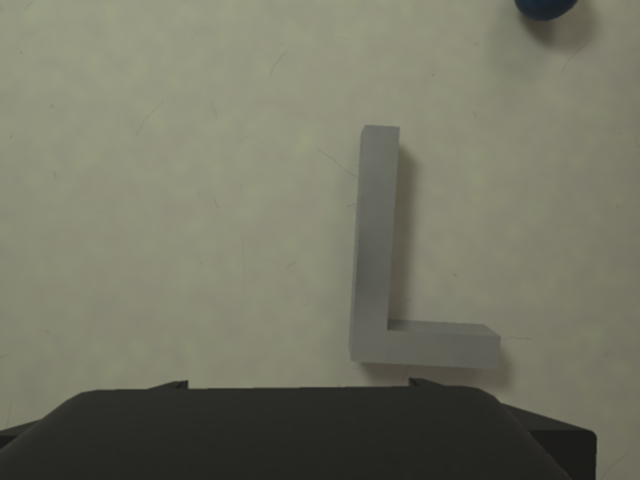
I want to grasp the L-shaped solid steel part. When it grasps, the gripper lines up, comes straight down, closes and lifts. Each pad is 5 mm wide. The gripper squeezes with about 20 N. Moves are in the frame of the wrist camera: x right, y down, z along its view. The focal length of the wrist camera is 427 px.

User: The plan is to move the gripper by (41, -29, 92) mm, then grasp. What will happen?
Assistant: The fingers miss it, and close on air.

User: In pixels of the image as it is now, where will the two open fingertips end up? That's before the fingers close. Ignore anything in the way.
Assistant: (304, 284) and (444, 282)
